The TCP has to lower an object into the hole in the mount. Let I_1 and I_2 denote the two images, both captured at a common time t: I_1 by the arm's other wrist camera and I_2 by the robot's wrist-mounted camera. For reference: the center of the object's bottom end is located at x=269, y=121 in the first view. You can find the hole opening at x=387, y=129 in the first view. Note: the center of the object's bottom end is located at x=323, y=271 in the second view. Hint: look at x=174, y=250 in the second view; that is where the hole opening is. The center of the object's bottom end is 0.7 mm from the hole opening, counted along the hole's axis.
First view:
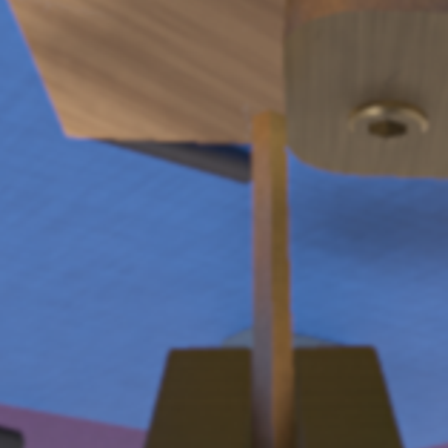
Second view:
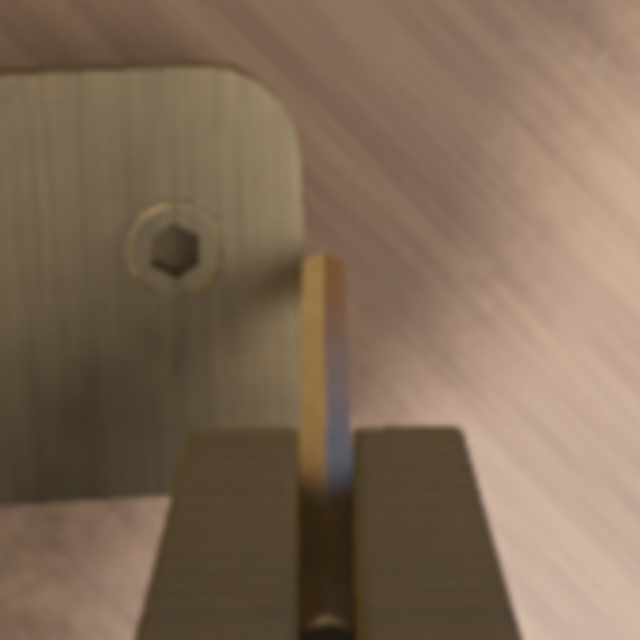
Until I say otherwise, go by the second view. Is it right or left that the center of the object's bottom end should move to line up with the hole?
Left
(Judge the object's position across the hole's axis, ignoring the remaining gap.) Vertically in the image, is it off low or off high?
Low
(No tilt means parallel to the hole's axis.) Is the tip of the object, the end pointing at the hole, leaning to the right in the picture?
Yes
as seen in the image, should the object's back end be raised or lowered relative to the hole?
it should be raised.
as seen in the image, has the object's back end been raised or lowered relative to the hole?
it's been lowered.
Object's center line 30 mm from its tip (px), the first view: x=273, y=414
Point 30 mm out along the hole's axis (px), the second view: x=159, y=337
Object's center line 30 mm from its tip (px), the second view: x=326, y=540
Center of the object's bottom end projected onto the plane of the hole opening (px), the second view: x=322, y=270
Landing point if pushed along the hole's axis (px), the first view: x=270, y=115
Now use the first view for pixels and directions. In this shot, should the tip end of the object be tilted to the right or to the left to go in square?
It should be tilted to the right.
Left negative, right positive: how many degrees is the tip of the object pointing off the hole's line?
-4°
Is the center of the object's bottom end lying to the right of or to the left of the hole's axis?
Left
